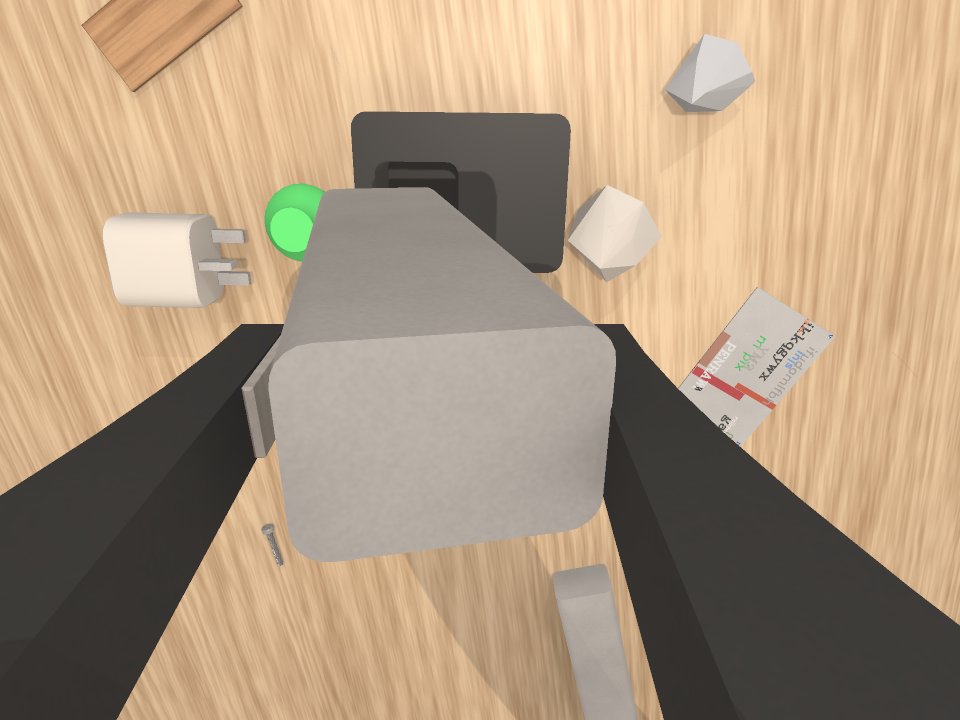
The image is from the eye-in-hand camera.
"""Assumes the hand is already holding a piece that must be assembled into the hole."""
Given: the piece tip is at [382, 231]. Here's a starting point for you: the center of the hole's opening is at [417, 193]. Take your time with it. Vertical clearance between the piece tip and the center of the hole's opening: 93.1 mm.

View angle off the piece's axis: 10.2°
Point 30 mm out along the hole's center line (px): [408, 202]
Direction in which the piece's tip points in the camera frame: [-0.20, -0.37, 0.91]
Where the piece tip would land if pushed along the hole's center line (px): [416, 194]
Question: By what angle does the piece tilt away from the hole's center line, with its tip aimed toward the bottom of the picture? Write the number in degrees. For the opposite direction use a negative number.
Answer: -0.2
